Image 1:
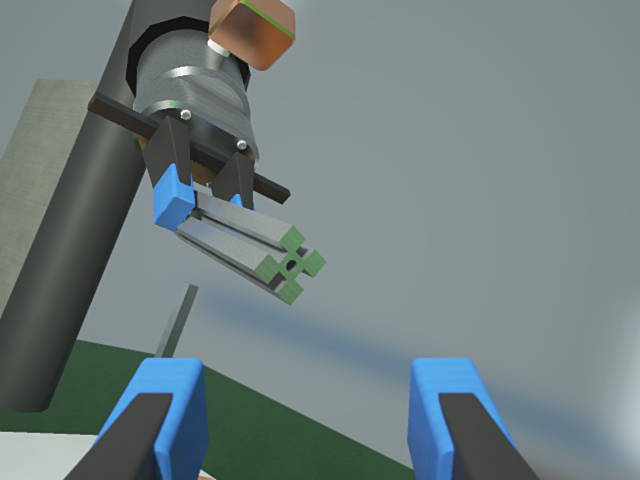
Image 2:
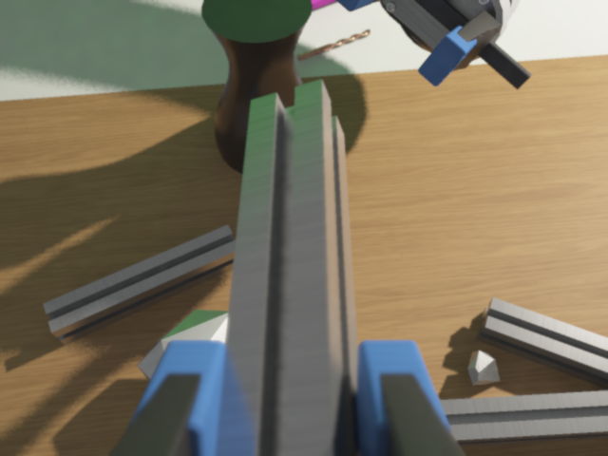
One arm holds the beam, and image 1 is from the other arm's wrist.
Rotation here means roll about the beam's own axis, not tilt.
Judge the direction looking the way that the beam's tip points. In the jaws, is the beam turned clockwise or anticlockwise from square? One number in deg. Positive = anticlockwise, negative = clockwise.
20
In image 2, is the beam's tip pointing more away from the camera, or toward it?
away
